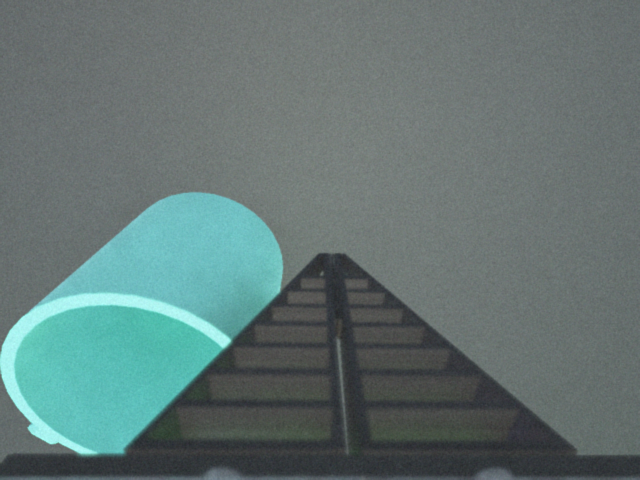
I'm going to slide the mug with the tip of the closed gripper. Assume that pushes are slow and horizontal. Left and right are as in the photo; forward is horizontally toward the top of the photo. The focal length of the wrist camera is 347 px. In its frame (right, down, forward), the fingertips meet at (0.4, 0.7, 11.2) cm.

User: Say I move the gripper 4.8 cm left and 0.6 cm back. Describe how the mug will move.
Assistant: It slides, and turns counterclockwise by about 25° (seen from above).

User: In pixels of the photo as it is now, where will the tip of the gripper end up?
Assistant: (187, 279)

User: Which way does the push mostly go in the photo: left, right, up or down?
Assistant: left

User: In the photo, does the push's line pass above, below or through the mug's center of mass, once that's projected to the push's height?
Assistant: Above it
